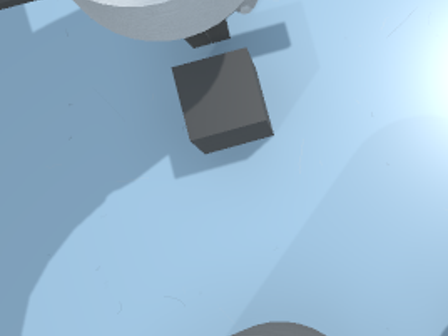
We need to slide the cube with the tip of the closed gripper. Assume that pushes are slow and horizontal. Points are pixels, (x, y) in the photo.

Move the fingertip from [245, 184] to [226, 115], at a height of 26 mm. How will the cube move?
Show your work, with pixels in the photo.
In the photo, it goes mostly up.
The center of mass is at [224, 102]. Projected to the push's height, it's at [221, 97].
The push's line passes through the center of mass.
Pushing up, through the center of mass, slides it with almost no turn.
Answer: It slides along with almost no turn.
